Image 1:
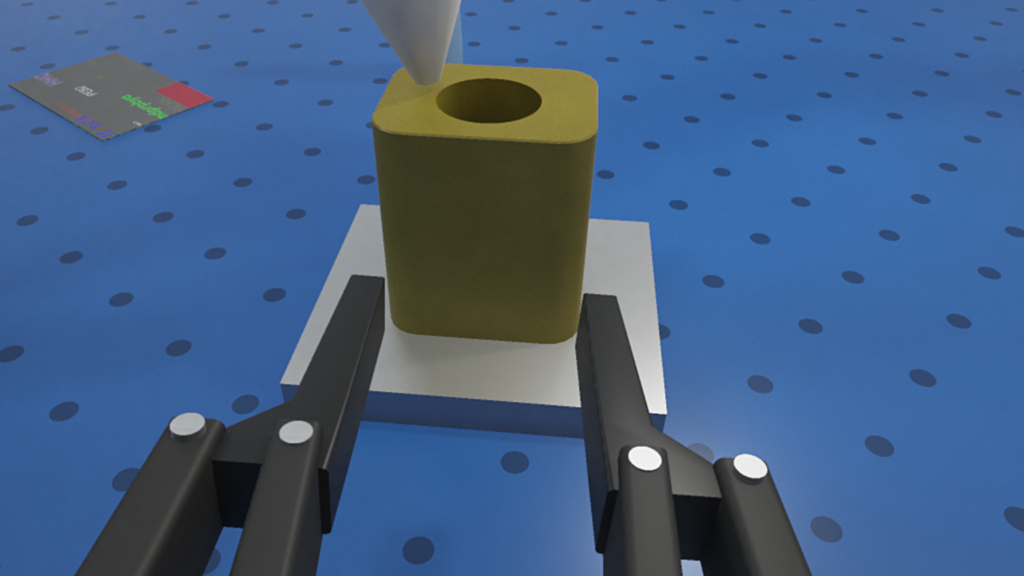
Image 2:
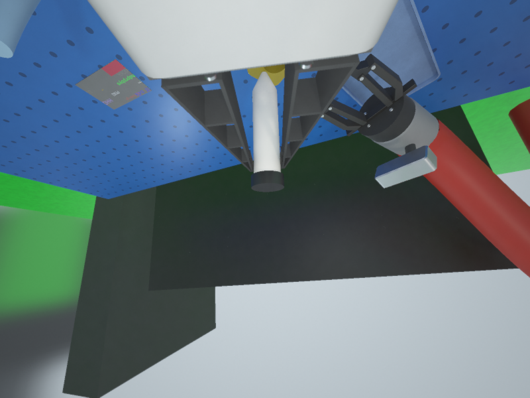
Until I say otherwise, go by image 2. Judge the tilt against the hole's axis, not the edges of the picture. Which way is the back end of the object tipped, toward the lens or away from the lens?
Away from the lens
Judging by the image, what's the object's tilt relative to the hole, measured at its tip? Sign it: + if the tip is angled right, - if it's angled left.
5°
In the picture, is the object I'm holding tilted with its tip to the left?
No
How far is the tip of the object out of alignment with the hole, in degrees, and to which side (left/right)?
5 degrees, right
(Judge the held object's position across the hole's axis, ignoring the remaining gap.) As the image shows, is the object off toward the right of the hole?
No
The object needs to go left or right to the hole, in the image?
Right
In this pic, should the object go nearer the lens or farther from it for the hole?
Nearer
